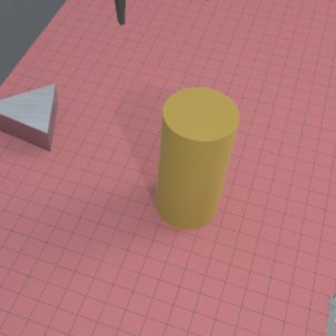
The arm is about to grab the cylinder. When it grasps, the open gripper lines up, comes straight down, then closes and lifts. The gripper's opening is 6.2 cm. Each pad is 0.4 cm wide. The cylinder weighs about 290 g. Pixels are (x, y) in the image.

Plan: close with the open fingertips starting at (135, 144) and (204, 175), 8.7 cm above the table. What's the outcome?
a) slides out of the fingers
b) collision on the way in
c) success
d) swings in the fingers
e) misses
a
